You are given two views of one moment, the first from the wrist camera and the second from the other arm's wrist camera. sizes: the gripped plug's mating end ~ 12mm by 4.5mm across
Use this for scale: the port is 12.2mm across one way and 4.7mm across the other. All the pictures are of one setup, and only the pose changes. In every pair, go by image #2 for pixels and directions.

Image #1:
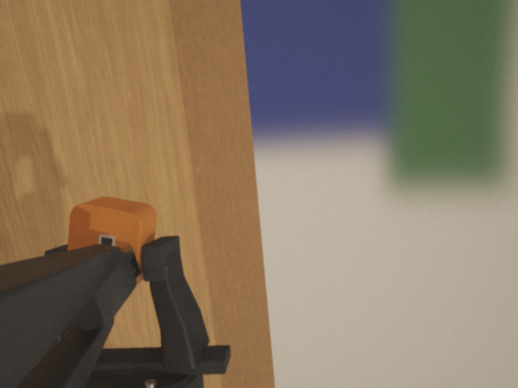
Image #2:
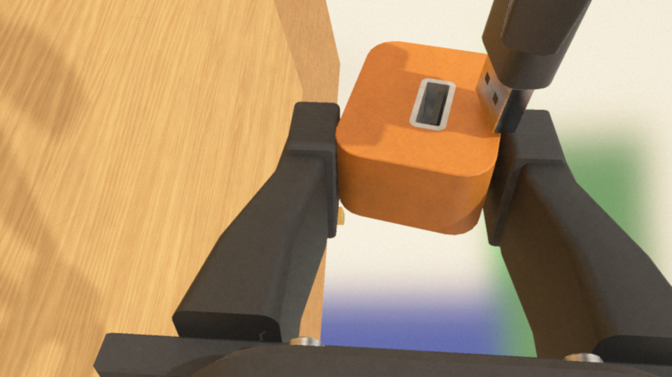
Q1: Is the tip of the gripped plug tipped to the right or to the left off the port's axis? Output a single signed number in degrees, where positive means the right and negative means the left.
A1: -6

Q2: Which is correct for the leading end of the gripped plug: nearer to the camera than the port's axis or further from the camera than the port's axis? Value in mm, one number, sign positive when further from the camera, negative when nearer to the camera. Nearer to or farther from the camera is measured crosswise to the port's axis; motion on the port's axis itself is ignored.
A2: -1.2

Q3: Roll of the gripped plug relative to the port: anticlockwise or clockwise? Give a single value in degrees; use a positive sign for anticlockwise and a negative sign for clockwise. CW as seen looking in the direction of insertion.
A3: 23

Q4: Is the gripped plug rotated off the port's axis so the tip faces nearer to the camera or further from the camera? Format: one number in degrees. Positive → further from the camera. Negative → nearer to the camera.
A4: 0

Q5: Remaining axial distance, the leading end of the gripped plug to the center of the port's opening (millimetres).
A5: 1.6 mm

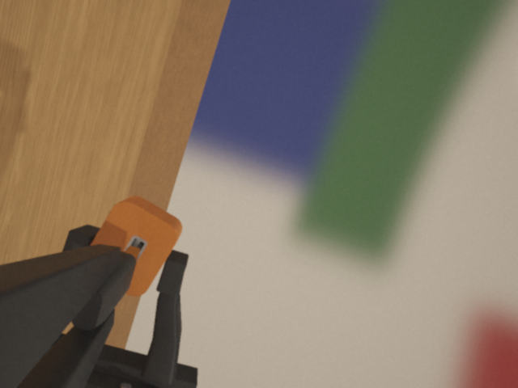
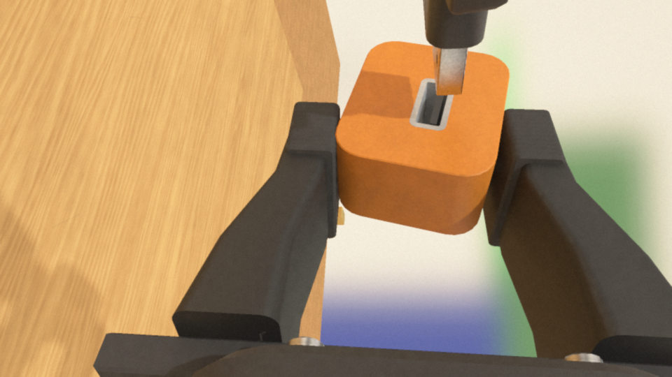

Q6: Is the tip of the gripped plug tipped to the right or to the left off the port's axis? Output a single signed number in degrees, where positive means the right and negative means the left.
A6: 2

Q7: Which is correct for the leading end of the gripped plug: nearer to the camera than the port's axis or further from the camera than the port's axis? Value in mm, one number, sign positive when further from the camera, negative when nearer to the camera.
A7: -0.2

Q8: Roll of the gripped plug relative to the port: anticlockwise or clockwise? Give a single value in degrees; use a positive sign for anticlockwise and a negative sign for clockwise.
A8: 14

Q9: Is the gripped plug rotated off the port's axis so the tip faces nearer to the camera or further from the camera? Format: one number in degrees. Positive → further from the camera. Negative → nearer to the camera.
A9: 5

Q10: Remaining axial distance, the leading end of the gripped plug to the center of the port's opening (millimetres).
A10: 8.1 mm

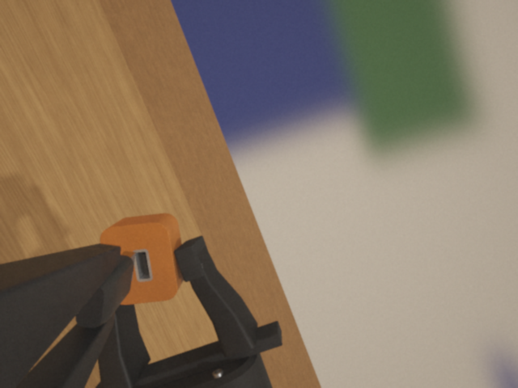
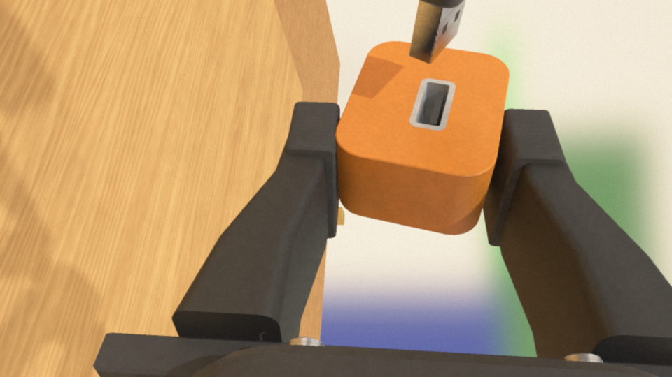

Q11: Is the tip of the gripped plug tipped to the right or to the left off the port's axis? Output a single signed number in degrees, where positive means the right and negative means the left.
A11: -5

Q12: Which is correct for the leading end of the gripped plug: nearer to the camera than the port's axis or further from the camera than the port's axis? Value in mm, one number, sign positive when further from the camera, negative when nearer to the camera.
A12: 4.2

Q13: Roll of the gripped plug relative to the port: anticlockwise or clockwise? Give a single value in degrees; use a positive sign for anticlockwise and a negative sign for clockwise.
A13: -16

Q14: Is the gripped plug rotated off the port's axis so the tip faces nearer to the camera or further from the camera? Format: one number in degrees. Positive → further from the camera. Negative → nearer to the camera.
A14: -3

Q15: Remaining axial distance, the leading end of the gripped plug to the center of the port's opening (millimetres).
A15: 10.6 mm

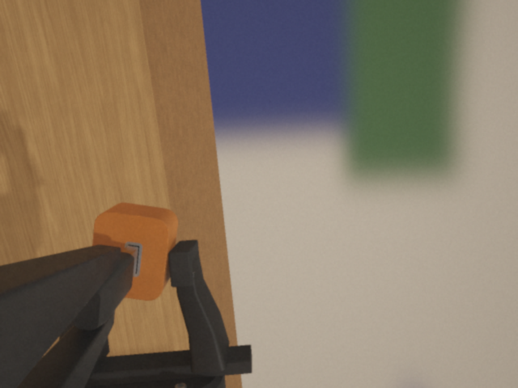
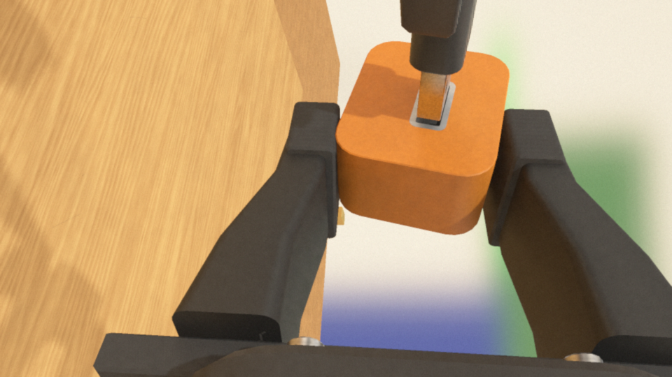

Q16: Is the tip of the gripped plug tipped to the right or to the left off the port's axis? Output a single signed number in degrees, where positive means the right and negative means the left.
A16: 0

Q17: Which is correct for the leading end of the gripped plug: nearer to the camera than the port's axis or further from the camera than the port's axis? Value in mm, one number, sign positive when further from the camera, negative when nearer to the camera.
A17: 0.0

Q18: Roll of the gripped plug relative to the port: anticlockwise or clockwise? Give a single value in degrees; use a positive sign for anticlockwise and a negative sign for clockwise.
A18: 0

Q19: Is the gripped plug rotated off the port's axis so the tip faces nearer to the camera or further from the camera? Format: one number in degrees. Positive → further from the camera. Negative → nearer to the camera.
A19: 0

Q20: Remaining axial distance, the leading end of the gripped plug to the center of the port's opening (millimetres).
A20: 1.1 mm

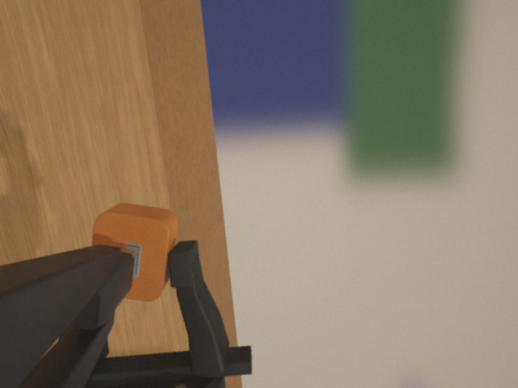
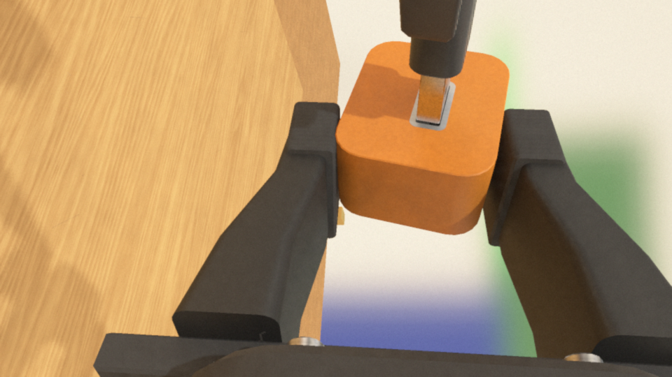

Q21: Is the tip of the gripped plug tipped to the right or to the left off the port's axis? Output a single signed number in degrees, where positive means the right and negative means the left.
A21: 0

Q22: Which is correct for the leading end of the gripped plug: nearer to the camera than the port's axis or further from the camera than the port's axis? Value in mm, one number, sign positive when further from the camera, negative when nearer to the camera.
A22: 0.0

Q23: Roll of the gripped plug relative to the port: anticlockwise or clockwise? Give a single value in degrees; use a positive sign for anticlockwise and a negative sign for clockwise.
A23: 0

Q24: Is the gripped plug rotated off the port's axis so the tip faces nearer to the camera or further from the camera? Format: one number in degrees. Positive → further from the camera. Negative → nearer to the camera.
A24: 0

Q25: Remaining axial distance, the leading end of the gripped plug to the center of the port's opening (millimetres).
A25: 0.4 mm
